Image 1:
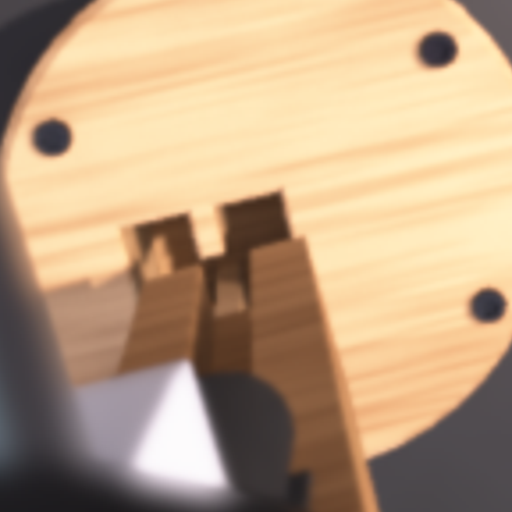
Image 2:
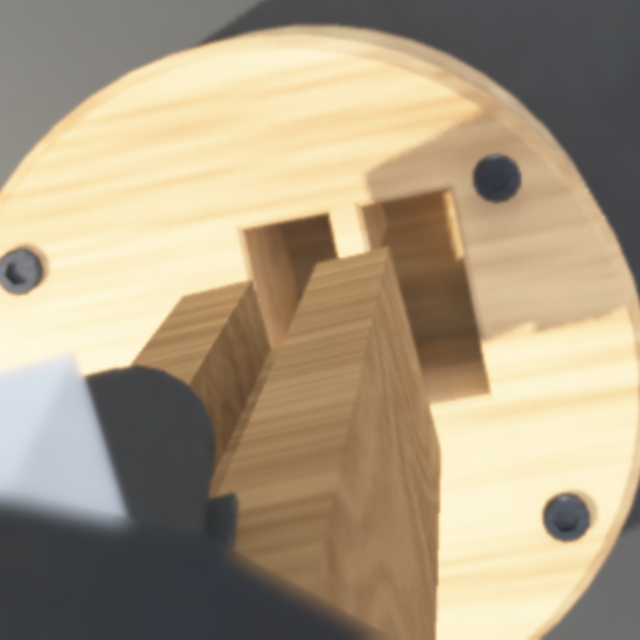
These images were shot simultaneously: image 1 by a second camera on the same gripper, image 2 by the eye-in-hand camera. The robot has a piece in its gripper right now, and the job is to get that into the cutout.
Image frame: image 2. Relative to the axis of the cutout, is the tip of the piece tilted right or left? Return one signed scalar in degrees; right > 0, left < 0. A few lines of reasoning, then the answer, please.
Tip at [311, 372]
50 mm back along its center line: [255, 540]
If it were straight, that would be at [252, 527]
The difference has a component of 2.9 px right
At about 12.01 px/mm, that's 2.9 / 12.01 = 0.2 mm
Its back end leans asin(0.2 / 50) = 0° that way
Answer: 0
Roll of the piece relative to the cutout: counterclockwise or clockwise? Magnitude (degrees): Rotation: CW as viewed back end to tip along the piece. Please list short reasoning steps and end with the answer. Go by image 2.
Across its tip, its midline runs from [210, 396] to [415, 349]
Matched to the cutout, that would run from [208, 391] to [416, 353]
So it's rolled about 3° counterclockwise
Answer: 3° counterclockwise
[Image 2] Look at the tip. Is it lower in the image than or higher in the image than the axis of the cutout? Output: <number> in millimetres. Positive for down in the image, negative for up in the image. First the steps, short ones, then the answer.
Tip at [311, 372], cutout at [366, 312]
Gap along the axis ≈ 27.4 mm
Pushed straight in, it lands at [331, 319]
Its miss has a component of 8.6 px down in the image
Scale that way ≈ 7.45 px/mm
Offset = 8.6 / 7.45 = 1.2 mm
Answer: +1.2
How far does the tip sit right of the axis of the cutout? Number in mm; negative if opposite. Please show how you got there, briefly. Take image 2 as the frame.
Tip at [311, 372], cutout at [366, 312]
Gap along the axis ≈ 27.4 mm
Pushed straight in, it lands at [331, 319]
Its miss has a component of 34.7 px left
Scale that way ≈ 7.58 px/mm
Offset = 34.7 / 7.58 = 4.6 mm
Answer: -4.6
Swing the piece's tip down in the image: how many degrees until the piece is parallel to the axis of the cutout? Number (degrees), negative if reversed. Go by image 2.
+1
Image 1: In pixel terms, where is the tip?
[247, 334]
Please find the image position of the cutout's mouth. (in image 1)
[219, 287]
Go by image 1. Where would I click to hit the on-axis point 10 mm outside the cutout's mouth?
[218, 305]
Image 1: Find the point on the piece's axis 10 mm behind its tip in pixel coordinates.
[248, 356]
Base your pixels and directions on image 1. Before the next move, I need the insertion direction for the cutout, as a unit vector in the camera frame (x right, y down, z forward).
[-0.09, -0.23, 0.97]
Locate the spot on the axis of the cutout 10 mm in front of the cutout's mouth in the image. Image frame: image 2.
[361, 329]
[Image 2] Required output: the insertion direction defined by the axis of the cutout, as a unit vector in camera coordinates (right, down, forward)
[0.12, -0.11, 0.99]
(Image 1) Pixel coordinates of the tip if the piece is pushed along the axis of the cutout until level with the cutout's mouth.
[246, 279]
